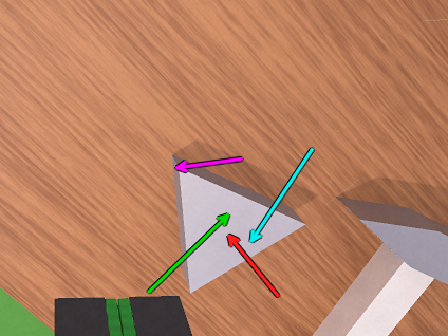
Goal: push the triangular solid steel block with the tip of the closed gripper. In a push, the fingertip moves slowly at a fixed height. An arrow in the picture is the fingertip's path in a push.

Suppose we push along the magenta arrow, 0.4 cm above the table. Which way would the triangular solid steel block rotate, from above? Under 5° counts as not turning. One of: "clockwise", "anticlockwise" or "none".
anticlockwise
